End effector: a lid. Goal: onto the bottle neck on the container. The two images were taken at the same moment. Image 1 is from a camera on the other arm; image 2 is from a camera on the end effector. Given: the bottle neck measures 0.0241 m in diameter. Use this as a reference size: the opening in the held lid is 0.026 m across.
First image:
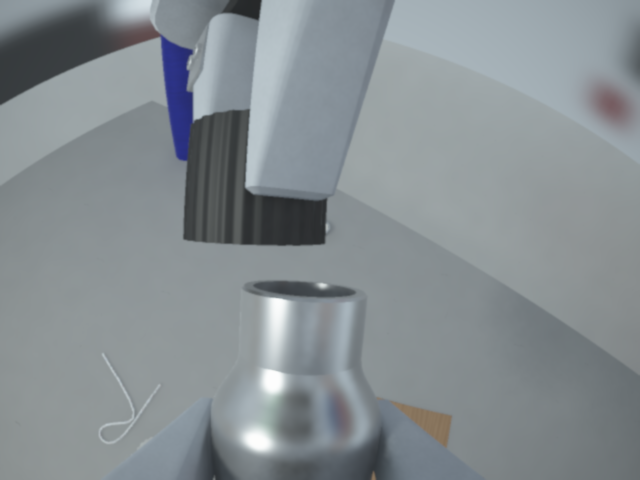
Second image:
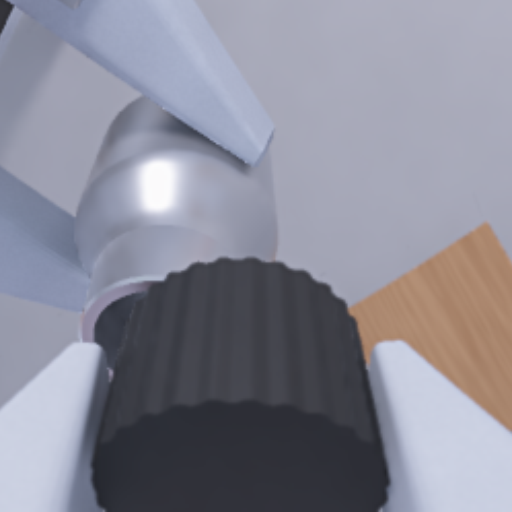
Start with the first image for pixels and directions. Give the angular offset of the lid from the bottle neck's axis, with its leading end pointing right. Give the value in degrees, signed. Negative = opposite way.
2

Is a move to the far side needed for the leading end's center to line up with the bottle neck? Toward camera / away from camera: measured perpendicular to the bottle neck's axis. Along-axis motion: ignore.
No

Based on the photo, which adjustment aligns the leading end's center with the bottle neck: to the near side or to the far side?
Near side

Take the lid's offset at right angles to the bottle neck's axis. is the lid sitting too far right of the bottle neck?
no

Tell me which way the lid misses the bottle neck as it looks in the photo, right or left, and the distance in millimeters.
Left, 10.7 millimeters

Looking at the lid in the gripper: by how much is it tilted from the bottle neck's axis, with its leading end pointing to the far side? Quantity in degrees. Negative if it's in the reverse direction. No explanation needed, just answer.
3

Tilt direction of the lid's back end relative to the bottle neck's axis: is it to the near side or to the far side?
Near side
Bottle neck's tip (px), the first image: (304, 288)
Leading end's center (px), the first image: (254, 240)
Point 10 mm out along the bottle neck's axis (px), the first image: (308, 235)
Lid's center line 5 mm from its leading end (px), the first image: (255, 216)
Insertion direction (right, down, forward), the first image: [-0.07, 1.00, 0.01]
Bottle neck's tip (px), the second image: (162, 344)
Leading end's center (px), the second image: (242, 353)
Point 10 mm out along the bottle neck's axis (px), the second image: (156, 395)
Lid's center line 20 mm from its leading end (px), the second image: (239, 475)
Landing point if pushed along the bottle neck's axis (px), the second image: (241, 311)
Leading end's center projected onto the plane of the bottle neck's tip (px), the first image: (251, 280)
